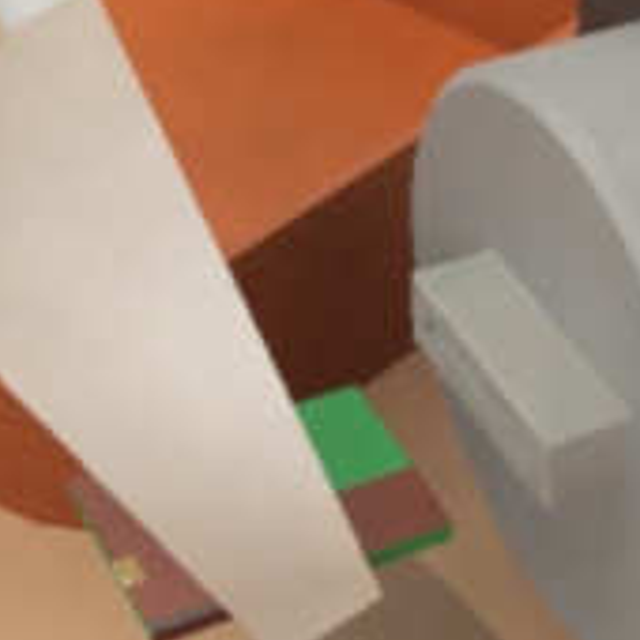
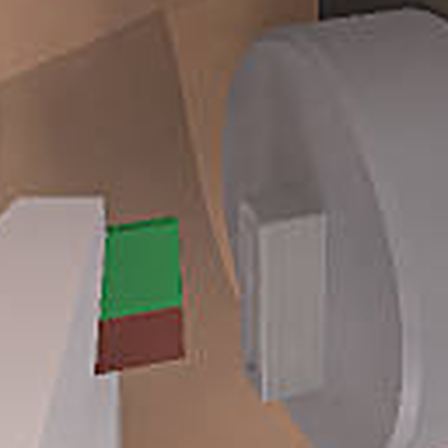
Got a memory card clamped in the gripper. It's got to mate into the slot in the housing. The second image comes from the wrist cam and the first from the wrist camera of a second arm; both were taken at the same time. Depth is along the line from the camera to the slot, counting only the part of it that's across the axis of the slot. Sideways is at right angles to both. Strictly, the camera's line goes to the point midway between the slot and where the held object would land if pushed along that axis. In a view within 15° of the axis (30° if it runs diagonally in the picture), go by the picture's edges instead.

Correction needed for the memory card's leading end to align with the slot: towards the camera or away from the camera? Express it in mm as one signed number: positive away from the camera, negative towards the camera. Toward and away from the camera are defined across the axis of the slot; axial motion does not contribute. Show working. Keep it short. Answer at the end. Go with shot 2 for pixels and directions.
Shot 2: leading end at [180, 289], slot at [249, 303]
Shot 1: leading end at [404, 459], slot at [476, 388]
Let g be the gap along the axis, d the offset away from shot 2's camera, and s the offset downward in shot 2
s ≈ -4.1 mm
In shot 2 it looks 9.5 mm out along the axis: 0.96 g + 0.29 d = 9.5
In shot 1 it looks 4.7 mm across the axis (down is positive): 0.99 d + 0.16 s = 4.7
Solving: g = 8.3 mm, d = 5.4 mm
Final answer: -5.4
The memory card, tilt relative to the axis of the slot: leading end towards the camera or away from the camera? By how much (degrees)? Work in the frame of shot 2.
0°
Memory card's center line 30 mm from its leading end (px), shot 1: [128, 555]
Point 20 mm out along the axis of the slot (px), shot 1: [297, 448]
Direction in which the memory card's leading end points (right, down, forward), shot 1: [0.86, -0.30, 0.42]
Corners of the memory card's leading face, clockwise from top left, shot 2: [174, 215], [179, 222], [185, 357], [181, 350]
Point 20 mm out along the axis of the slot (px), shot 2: [115, 330]
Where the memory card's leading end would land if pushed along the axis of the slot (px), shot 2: [233, 278]
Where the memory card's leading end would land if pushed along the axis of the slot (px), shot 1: [475, 435]
